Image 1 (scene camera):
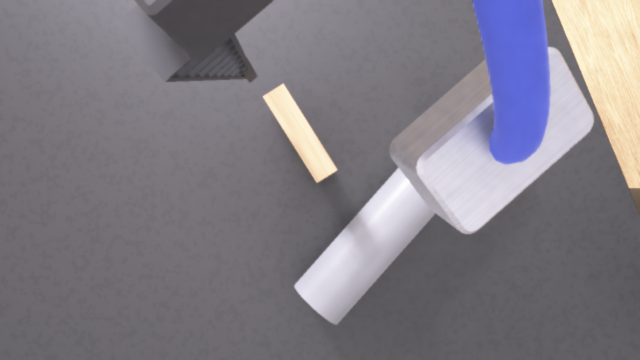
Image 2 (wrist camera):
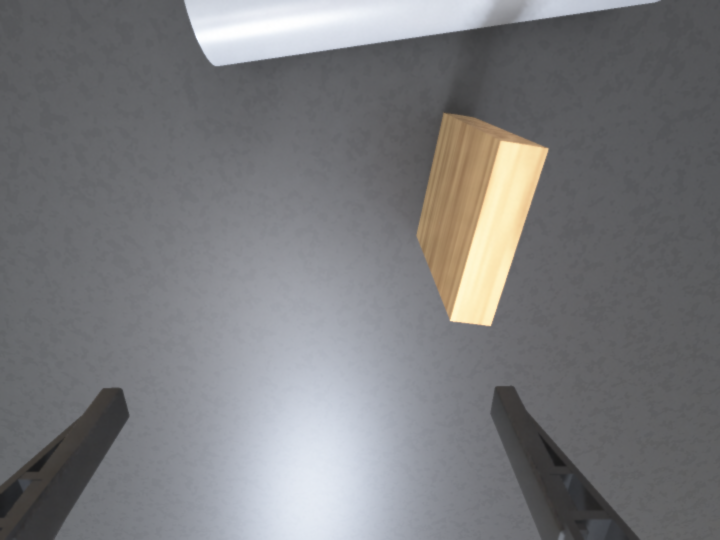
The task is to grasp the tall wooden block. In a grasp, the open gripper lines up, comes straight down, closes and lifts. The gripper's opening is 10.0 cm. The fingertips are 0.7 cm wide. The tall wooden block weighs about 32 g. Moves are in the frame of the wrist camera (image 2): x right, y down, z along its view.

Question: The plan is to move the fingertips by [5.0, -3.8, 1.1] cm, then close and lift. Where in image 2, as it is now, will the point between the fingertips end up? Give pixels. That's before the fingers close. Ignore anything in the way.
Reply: [482, 264]

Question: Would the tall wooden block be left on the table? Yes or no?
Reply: No
